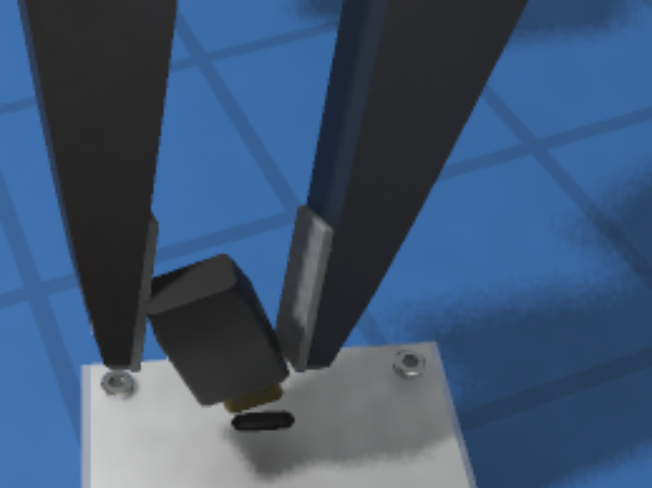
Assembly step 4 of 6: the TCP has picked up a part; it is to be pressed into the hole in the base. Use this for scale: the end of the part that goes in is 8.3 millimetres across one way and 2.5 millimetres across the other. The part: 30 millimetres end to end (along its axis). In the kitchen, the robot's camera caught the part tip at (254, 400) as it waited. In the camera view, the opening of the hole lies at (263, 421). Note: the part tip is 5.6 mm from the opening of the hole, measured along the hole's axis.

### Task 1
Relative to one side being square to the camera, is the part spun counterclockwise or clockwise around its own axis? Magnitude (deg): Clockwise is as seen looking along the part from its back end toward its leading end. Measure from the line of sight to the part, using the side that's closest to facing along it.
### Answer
13° clockwise

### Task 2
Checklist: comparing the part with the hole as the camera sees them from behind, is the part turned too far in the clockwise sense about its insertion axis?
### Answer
No

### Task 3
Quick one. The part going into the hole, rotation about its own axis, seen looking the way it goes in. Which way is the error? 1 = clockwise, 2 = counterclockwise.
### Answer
2

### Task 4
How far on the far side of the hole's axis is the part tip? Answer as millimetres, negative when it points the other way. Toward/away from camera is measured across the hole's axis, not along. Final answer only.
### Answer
-0.2

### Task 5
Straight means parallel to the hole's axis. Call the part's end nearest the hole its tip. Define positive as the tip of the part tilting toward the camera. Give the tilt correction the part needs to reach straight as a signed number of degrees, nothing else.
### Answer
8

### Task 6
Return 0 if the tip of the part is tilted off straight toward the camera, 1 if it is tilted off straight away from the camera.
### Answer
1

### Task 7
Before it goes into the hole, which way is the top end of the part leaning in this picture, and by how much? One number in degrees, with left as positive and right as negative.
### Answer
16°

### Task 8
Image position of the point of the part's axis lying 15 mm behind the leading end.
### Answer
(224, 347)

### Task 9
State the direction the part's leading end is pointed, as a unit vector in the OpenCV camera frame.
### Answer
[0.31, 0.51, 0.80]

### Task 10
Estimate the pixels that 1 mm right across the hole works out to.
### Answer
7.1

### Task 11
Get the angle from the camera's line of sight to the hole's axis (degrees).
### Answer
32

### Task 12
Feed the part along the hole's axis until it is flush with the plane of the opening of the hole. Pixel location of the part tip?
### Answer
(253, 421)

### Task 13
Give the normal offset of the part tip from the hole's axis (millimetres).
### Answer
1.4

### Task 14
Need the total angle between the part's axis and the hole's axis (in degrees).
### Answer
18
